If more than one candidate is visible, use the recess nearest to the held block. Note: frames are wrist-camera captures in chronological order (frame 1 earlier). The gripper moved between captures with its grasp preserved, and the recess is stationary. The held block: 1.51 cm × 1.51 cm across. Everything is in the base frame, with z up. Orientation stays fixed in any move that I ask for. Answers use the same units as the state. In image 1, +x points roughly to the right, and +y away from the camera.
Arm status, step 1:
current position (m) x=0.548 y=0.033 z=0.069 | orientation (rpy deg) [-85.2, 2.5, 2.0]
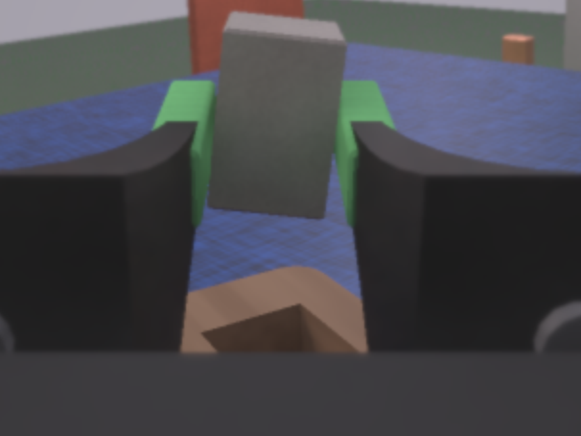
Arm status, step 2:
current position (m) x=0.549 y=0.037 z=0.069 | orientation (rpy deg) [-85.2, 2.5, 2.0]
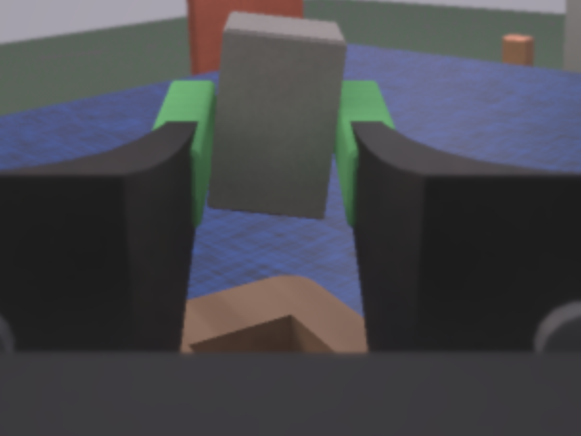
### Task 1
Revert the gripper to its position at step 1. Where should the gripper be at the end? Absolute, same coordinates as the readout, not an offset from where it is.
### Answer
x=0.548 y=0.033 z=0.069
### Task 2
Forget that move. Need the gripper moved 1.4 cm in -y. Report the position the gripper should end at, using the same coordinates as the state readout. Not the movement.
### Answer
x=0.549 y=0.023 z=0.069
